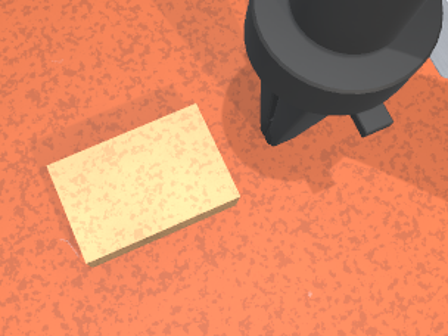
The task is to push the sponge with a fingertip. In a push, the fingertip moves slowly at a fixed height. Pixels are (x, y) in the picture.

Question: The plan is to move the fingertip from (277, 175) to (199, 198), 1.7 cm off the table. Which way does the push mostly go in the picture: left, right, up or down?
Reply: left

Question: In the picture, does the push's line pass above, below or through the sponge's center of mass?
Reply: Below it

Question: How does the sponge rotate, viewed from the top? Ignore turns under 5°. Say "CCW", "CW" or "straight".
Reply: CW
